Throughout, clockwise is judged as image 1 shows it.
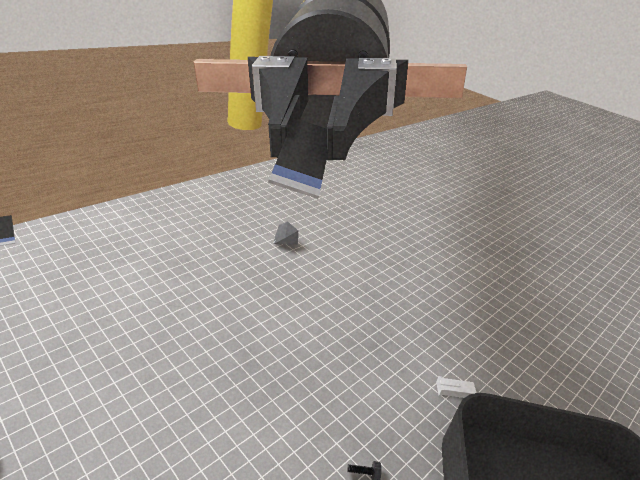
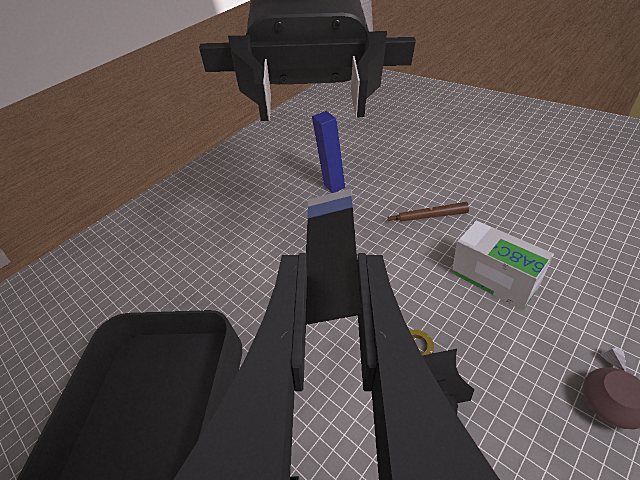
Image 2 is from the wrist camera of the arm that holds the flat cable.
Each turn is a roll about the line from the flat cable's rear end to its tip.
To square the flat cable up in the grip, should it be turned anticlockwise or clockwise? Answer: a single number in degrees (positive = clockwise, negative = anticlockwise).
-18.2
